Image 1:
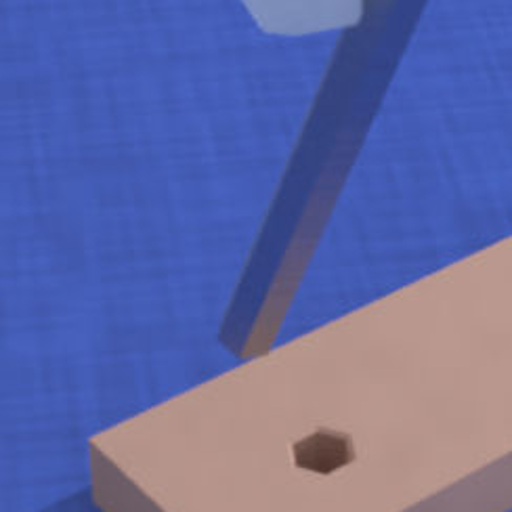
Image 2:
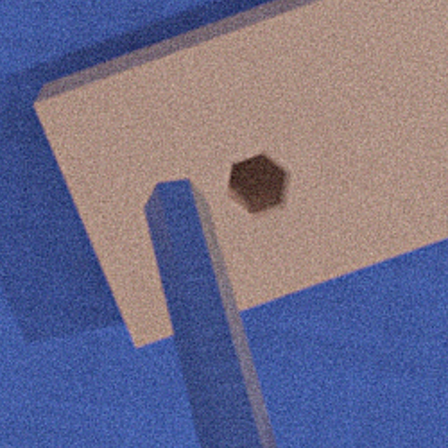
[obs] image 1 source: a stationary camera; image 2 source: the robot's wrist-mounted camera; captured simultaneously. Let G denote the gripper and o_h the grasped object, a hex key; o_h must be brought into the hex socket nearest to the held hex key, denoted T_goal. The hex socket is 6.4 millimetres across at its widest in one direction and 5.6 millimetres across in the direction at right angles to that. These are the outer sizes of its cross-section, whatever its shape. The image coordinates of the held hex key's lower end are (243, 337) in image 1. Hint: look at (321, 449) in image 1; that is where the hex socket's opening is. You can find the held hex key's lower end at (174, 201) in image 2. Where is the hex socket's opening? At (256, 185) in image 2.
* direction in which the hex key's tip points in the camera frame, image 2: [-0.22, -0.53, 0.82]
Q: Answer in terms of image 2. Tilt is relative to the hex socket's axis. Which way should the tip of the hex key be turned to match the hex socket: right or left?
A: Right
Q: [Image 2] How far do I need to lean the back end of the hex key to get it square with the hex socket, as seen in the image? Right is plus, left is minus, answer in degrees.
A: -13°
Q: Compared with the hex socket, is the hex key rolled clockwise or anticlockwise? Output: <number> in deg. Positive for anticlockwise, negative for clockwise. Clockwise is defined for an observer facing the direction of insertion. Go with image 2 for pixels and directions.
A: -16
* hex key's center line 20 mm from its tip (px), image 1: (300, 206)
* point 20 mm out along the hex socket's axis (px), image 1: (324, 293)
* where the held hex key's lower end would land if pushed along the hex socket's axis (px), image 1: (245, 447)
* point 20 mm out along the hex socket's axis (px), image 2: (251, 245)
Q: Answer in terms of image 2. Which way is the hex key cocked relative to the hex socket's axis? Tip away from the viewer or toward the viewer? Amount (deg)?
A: 15° toward
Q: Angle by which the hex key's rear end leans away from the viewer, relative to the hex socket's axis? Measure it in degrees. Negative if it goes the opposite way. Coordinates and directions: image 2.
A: 15
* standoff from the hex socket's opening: 14 mm
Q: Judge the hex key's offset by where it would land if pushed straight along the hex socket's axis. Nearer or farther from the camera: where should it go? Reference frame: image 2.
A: farther
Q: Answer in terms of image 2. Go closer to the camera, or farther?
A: Farther.
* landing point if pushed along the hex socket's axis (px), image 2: (183, 161)
